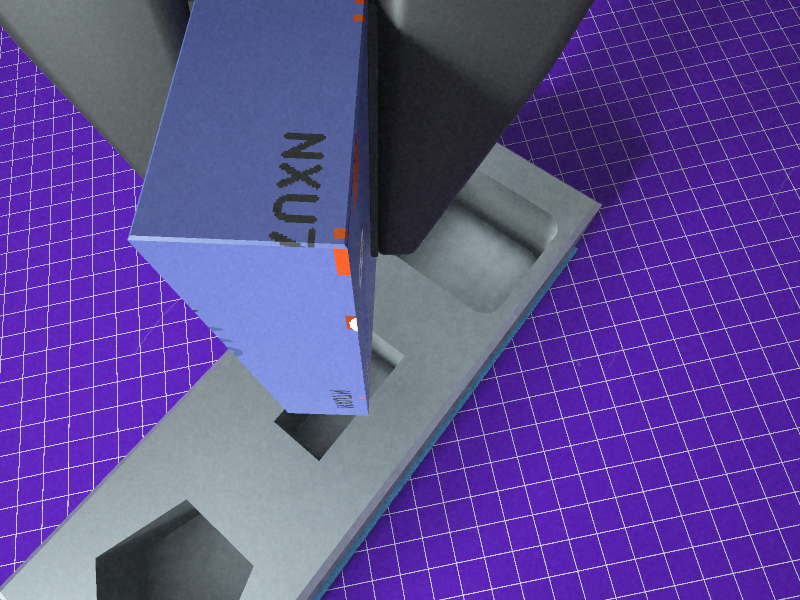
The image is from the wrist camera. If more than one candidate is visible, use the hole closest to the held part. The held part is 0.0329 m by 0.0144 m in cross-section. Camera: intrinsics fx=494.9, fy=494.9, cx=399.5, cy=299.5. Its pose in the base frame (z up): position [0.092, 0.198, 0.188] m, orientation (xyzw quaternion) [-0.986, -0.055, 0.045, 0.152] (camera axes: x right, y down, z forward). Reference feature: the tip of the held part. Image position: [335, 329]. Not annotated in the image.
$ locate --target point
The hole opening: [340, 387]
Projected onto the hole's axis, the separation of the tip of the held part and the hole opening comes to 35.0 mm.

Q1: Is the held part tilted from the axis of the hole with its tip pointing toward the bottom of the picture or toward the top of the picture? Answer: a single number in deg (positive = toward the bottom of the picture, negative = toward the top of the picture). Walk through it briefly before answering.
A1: Tip at [335, 329]
50 mm back along its center line: [294, 162]
If it were straight, that would be at [273, 165]
The difference has a component of 4.0 px toward the top of the picture
At about 8.12 px/mm, that's 4.0 / 8.12 = 0.5 mm
Its back end leans asin(0.5 / 50) = 1° that way, so its tip points toward the bottom of the picture
Answer: 1
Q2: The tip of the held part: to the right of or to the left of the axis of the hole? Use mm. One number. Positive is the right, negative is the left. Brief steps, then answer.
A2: Tip at [335, 329], hole at [340, 387]
Gap along the axis ≈ 35.0 mm
Pushed straight in, it lands at [352, 373]
Its miss has a component of 11.1 px to the right
Scale that way ≈ 3.87 px/mm
Offset = 11.1 / 3.87 = 2.9 mm
Answer: 2.9
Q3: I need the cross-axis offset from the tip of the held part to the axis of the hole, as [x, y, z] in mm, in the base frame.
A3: [-2.4, -4.1, 0.5]
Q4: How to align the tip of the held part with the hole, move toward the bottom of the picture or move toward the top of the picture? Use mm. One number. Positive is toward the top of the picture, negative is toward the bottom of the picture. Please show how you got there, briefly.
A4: Tip at [335, 329], hole at [340, 387]
Gap along the axis ≈ 35.0 mm
Pushed straight in, it lands at [352, 373]
Its miss has a component of 14.3 px toward the top of the picture
Scale that way ≈ 3.82 px/mm
Offset = 14.3 / 3.82 = 3.7 mm
Answer: -3.7
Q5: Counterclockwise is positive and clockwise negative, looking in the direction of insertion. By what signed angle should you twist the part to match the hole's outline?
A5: -37°
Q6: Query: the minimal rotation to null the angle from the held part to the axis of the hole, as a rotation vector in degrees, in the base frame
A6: [1, -2, 0]
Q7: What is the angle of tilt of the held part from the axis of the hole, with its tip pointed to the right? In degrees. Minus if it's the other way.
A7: -2
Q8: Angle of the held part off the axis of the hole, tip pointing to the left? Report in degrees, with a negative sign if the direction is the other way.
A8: 2
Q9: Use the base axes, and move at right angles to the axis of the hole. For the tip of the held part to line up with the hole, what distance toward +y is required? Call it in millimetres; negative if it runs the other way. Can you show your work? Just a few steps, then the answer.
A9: Move to the right ≈ -2.9 mm, along [0.99, 0.12, -0.07]
Move toward the bottom of the picture ≈ 3.8 mm, along [0.13, -0.99, 0.08]
y: -2.9 × 0.12 + 3.8 × -0.99 = -4.1 mm
Answer: -4.1
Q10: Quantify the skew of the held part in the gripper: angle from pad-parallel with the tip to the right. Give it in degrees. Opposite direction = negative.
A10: -1
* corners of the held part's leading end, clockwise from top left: [306, 253], [376, 255], [368, 415], [288, 413]
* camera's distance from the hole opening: 13.0 cm
